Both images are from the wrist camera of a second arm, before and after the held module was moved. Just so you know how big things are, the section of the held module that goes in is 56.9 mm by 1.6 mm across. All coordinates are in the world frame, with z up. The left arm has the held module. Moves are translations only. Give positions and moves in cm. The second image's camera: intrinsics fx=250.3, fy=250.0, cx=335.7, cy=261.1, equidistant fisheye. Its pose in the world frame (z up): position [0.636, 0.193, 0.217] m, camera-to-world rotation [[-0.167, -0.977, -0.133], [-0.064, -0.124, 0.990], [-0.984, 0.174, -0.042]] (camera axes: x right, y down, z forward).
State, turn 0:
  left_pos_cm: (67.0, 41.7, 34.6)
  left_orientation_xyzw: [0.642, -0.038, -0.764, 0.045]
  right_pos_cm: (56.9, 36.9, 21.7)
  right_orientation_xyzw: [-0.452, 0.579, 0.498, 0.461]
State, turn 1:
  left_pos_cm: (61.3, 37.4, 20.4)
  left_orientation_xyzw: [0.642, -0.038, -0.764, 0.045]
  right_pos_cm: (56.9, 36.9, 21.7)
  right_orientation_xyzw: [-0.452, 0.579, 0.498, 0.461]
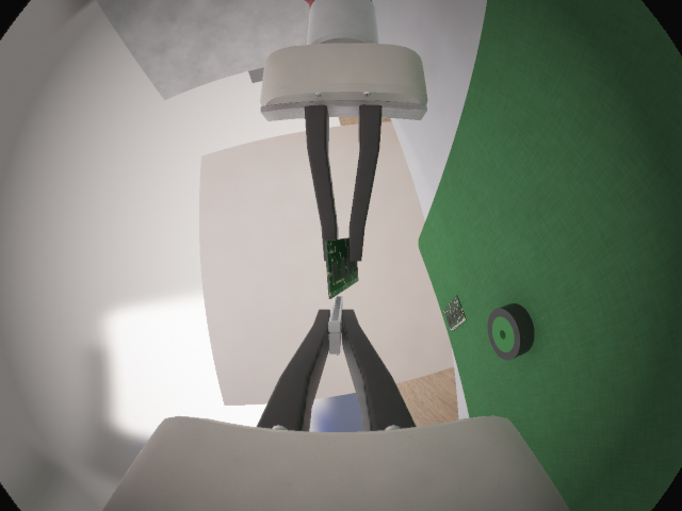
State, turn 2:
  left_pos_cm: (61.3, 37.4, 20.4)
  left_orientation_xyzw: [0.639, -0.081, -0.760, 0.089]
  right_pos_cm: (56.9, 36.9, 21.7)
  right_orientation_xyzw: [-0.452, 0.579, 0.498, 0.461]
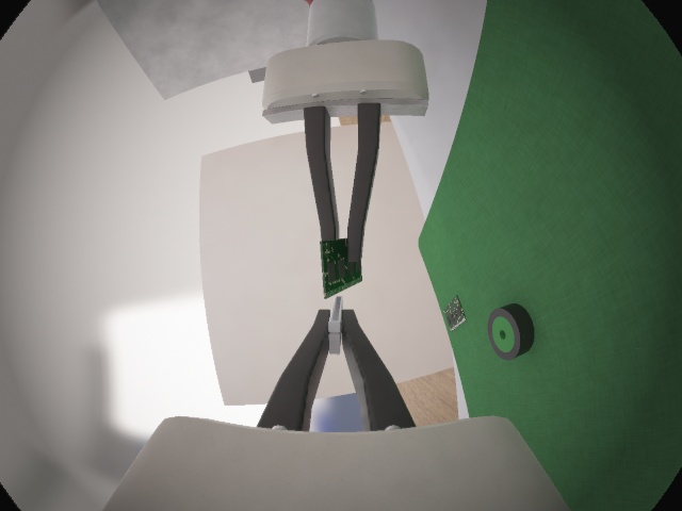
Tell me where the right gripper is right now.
(56.9, 36.9, 21.7)
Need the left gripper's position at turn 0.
(67.0, 41.7, 34.6)
